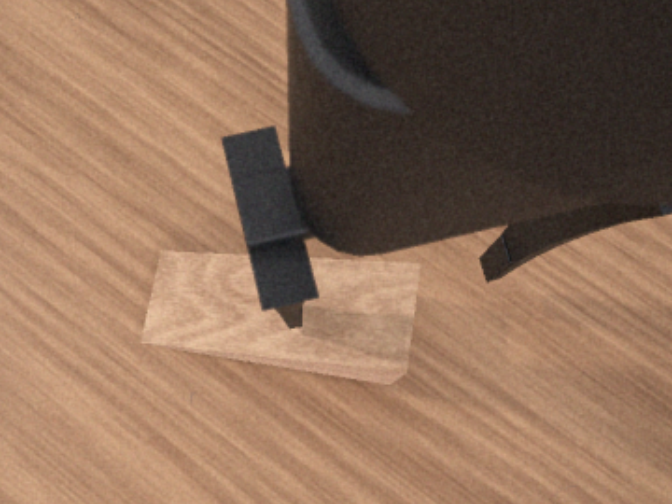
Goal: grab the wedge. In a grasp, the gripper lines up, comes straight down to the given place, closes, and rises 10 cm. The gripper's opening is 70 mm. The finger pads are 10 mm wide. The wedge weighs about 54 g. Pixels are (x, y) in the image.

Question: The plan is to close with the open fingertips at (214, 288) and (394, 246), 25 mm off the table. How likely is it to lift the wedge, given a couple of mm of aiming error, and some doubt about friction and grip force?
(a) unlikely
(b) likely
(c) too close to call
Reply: a
